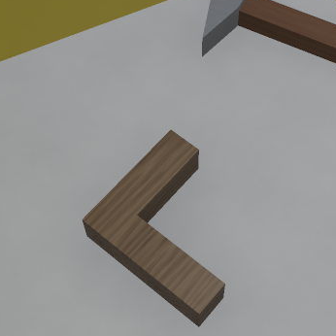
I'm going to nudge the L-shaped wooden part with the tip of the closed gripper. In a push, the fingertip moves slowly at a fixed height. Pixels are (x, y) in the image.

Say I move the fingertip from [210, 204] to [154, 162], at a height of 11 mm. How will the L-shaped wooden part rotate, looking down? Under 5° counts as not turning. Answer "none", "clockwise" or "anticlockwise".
anticlockwise
